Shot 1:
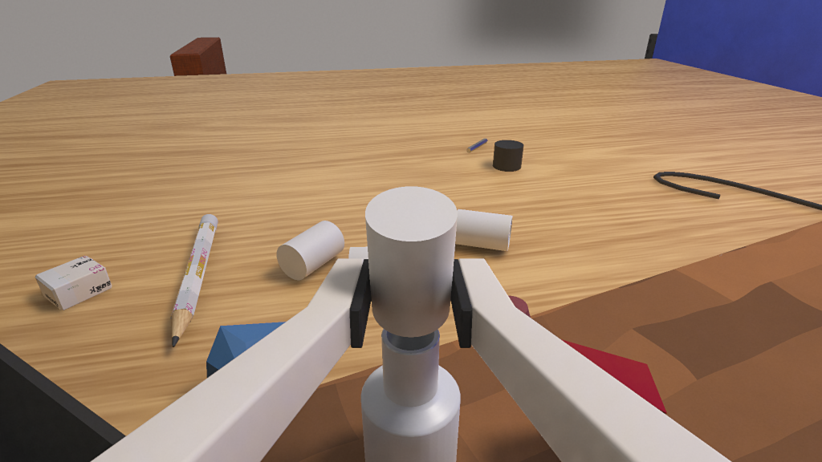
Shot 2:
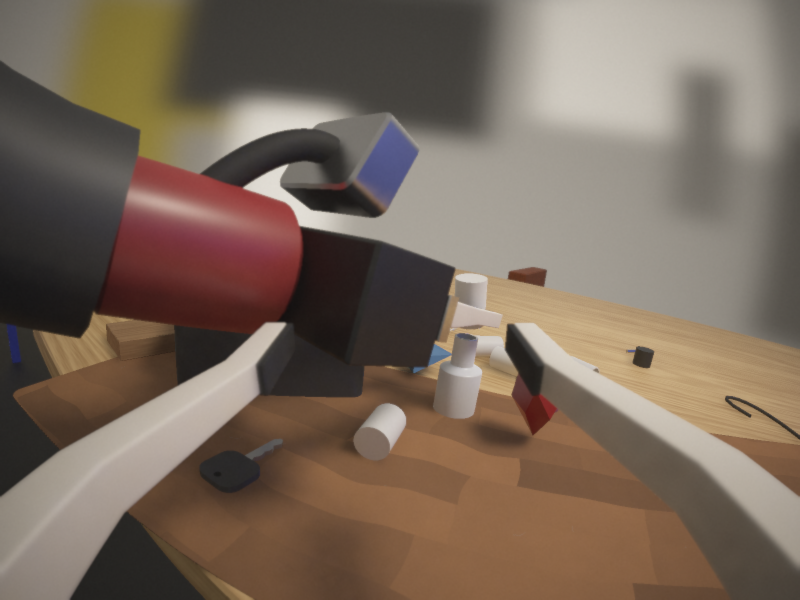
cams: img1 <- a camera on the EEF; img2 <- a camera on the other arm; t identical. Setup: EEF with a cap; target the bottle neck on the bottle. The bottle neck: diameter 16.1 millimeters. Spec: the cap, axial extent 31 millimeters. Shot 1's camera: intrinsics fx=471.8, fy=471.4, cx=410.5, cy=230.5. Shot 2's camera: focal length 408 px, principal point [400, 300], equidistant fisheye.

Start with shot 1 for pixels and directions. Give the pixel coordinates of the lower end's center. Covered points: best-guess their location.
[410, 306]

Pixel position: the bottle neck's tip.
[410, 333]

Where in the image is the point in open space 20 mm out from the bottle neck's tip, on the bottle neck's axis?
[410, 273]

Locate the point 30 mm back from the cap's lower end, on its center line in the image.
[411, 216]

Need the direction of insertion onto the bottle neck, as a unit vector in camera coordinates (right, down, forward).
[0.00, 0.88, 0.48]

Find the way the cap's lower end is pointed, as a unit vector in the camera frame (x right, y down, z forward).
[0.00, 0.78, 0.63]

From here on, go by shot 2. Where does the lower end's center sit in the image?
[468, 323]

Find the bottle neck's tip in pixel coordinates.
[466, 336]

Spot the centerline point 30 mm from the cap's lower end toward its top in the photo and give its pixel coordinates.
[471, 280]

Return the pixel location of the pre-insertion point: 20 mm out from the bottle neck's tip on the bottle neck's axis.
[471, 307]

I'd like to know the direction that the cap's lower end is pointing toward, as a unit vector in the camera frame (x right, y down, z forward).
[0.01, 0.94, 0.34]

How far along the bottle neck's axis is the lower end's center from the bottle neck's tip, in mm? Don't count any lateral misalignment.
9.2 mm

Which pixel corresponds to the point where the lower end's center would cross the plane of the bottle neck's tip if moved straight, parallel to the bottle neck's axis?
[466, 336]

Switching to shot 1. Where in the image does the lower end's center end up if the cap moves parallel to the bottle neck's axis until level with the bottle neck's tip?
[410, 333]

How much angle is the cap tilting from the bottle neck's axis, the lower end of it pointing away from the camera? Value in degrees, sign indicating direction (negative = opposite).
10

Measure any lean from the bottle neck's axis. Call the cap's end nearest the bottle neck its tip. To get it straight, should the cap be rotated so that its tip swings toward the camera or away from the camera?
Toward the camera

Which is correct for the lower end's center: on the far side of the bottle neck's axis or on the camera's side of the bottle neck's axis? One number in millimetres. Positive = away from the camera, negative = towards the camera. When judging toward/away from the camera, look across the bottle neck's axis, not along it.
0.0
